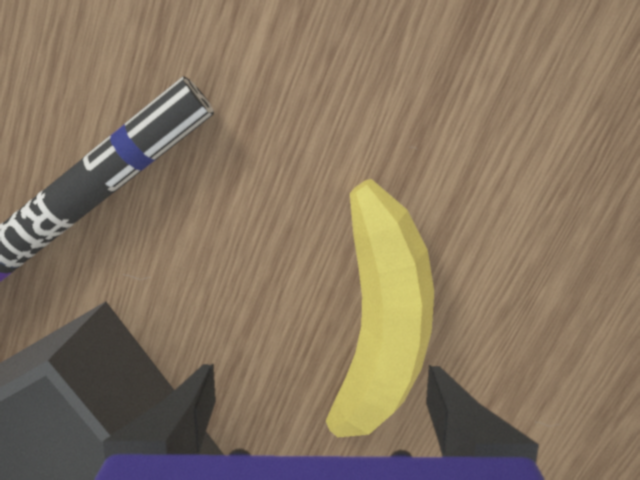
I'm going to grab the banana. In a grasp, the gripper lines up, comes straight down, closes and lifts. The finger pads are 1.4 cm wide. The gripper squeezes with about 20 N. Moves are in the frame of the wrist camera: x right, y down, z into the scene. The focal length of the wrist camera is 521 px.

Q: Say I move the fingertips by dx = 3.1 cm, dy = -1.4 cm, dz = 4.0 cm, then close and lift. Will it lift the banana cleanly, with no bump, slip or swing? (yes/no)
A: yes
